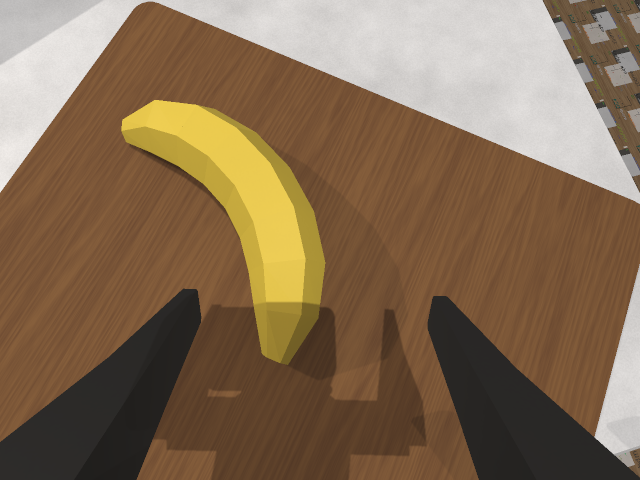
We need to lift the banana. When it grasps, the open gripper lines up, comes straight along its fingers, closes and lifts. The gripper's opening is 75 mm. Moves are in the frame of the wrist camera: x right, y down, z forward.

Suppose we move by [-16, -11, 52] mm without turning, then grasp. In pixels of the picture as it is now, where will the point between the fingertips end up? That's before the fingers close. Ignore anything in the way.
[283, 263]

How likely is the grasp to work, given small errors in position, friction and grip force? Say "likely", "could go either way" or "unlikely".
likely
